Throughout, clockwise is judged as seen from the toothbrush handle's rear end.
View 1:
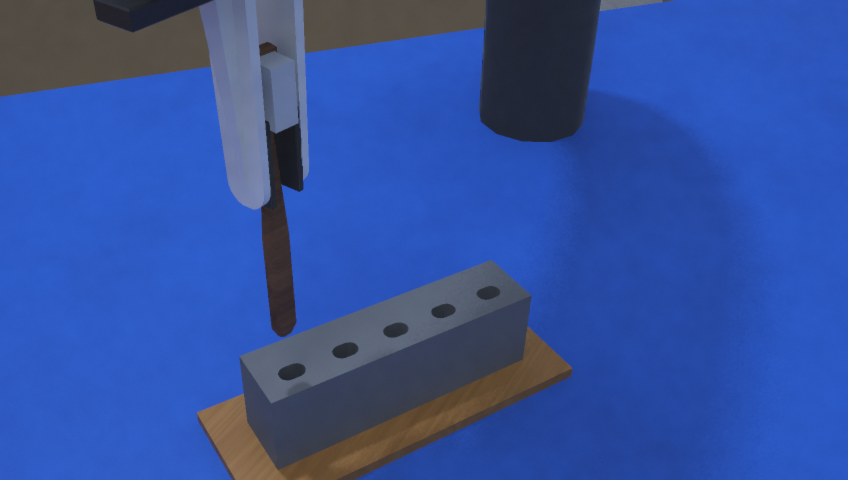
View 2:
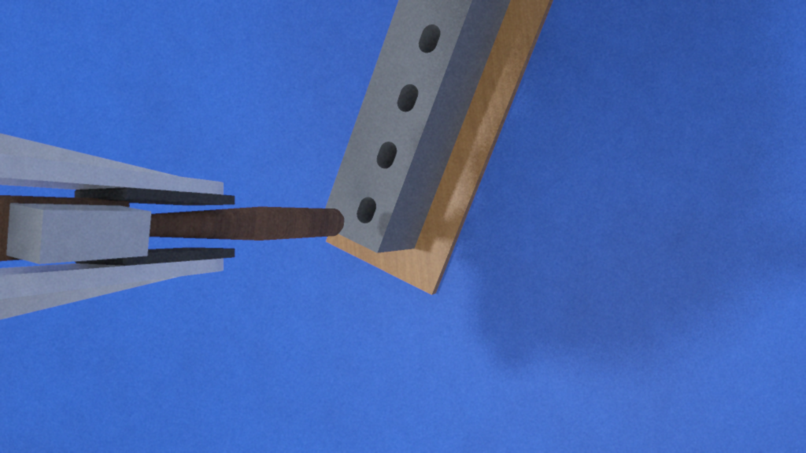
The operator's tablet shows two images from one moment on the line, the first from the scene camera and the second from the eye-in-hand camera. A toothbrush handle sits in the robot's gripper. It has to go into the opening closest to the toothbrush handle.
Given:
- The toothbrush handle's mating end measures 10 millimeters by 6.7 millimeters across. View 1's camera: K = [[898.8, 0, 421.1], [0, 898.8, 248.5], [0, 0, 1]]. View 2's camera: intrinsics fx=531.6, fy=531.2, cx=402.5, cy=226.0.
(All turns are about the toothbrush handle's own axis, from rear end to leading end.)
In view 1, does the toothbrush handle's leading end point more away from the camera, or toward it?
Away

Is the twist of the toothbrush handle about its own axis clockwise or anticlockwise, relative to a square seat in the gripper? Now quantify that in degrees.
8° clockwise

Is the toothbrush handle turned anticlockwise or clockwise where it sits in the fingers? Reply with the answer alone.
Clockwise
